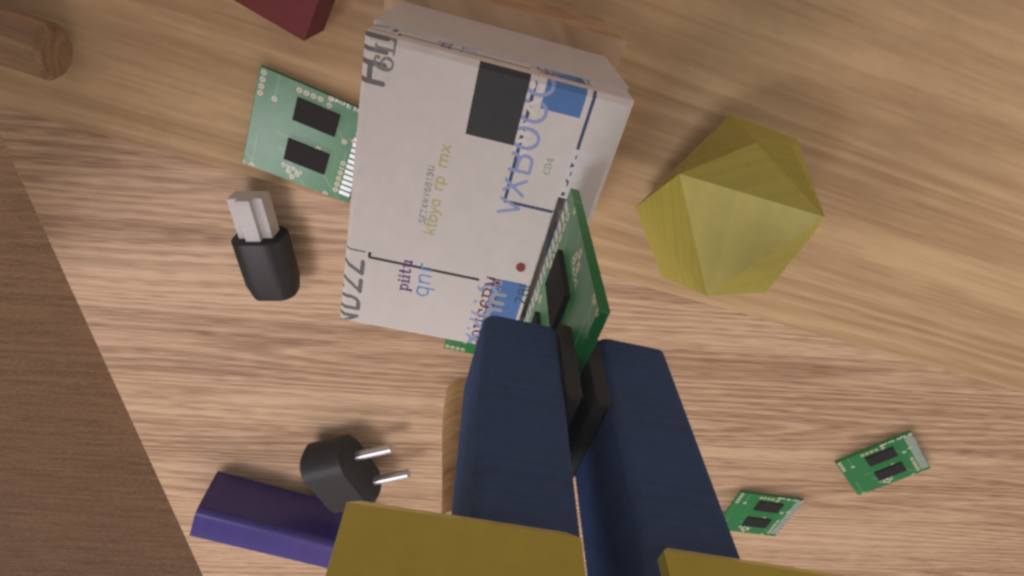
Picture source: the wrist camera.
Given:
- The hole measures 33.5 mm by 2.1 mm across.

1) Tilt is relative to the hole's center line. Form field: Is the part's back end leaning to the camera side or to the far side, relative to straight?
The back end leans 2° to the far side.
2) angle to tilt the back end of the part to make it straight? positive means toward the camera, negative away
+2°
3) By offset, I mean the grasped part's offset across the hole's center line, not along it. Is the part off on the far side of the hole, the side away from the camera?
No
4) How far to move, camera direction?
4 mm away from the camera.
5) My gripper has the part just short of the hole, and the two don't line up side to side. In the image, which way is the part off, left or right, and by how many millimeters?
Right, 2 mm
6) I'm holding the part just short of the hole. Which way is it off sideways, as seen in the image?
Right.
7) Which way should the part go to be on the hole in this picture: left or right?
left
